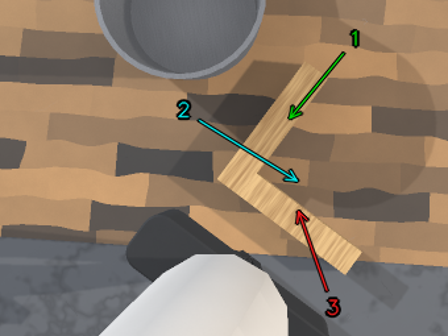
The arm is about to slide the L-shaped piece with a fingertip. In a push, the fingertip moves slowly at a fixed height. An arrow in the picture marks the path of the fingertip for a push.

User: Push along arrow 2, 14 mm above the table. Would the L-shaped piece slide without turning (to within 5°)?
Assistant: Yes.
